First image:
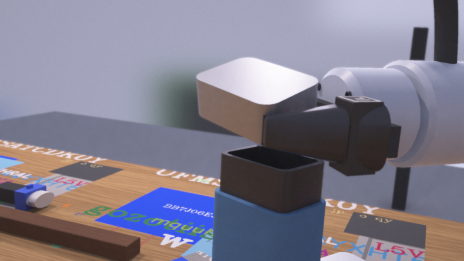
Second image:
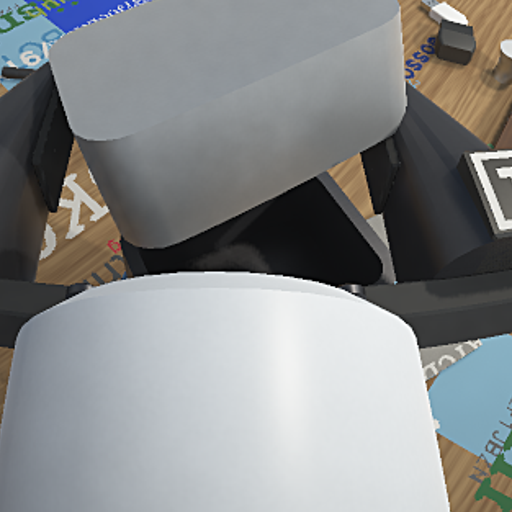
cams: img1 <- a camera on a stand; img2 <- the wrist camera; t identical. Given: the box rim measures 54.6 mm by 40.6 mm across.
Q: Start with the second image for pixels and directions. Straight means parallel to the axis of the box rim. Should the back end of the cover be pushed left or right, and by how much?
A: Right, 16.2°
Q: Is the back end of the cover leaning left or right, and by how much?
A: Left, 16.2°
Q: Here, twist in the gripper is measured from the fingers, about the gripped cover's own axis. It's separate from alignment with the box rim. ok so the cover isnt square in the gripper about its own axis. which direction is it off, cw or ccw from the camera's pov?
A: ccw
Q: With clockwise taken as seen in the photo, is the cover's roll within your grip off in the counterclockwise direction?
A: Yes
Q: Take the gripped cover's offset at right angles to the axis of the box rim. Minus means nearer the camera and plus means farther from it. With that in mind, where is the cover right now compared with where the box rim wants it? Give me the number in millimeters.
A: +13.6 mm
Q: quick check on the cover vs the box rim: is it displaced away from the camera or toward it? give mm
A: away from the camera, 13.6 mm
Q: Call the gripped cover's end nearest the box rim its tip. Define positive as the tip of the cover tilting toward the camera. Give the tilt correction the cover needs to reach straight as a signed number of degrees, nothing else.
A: -8.5
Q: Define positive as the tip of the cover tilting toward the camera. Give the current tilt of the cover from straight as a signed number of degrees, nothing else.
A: 8.5
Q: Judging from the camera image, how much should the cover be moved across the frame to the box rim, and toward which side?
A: 8.3 mm toward the right
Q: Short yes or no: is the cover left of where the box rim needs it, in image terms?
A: Yes
